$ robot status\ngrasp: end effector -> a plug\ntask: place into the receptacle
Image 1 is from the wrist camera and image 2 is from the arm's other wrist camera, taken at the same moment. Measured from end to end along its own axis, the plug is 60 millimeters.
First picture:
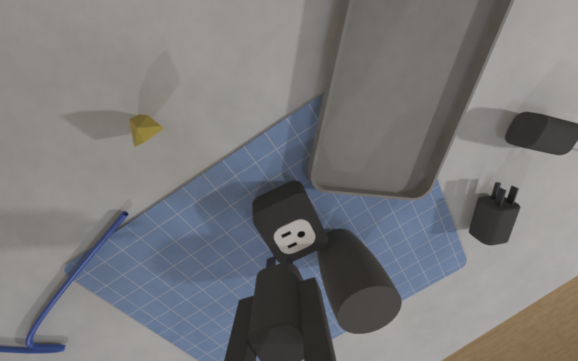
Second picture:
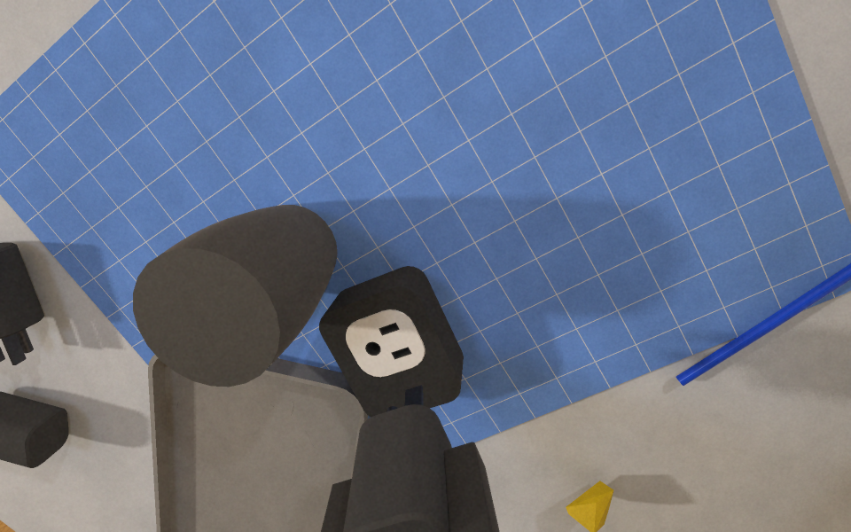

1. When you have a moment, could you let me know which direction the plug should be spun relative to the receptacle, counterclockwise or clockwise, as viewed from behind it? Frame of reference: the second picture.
Counterclockwise
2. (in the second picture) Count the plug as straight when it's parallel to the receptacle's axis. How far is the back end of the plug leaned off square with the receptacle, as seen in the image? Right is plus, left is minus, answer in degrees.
8°
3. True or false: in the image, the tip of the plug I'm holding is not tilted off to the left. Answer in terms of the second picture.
False
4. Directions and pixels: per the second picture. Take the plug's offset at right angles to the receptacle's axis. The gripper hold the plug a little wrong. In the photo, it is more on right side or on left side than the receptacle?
Right side
